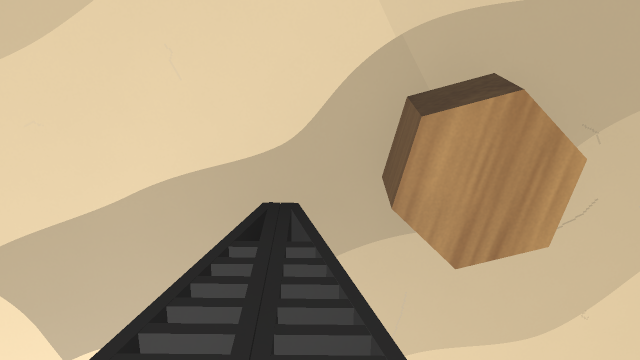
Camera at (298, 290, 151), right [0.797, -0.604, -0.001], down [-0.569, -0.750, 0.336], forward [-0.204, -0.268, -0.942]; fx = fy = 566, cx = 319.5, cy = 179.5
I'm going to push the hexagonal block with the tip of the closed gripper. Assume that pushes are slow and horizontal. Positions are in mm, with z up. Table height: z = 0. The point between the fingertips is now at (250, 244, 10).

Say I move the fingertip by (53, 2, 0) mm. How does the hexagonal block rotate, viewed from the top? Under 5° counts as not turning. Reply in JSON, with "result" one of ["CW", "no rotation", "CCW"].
{"result": "CW"}
